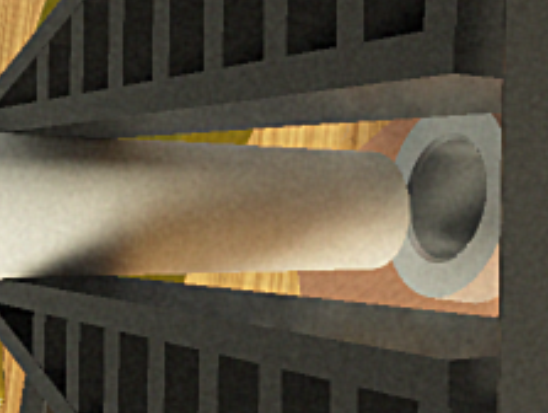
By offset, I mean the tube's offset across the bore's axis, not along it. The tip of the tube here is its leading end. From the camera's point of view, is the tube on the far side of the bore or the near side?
The far side
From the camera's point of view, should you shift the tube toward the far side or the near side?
The near side
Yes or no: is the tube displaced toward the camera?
No
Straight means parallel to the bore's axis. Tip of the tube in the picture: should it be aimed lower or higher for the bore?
lower
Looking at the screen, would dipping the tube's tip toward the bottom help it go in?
Yes
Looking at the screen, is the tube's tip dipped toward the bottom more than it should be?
No
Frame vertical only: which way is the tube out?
Toward the bottom
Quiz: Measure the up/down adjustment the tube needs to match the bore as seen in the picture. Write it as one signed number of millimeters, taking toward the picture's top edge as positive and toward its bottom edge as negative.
+4 mm
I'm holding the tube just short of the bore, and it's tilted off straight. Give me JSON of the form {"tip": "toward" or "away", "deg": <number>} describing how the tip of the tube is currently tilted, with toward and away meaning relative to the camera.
{"tip": "away", "deg": 7}
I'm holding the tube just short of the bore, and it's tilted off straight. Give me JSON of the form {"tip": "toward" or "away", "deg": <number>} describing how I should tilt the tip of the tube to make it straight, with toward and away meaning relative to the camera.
{"tip": "toward", "deg": 7}
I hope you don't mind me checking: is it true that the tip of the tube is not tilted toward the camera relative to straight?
Yes
